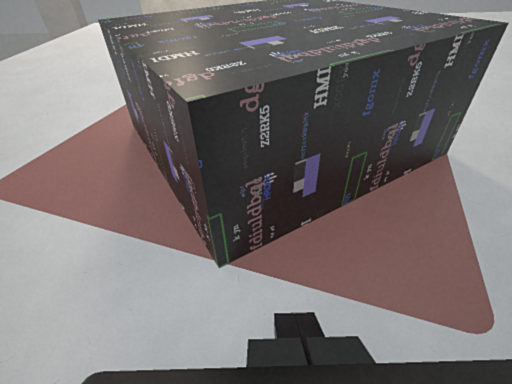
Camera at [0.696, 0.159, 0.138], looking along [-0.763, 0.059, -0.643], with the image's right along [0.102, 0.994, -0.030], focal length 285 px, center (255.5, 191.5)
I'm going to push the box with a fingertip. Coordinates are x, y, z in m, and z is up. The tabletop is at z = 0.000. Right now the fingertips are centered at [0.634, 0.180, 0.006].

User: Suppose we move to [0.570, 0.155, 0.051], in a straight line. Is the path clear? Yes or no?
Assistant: No

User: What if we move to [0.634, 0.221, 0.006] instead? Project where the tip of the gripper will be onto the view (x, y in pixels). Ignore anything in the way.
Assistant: [379, 311]

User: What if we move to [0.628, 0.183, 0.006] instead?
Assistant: [297, 306]
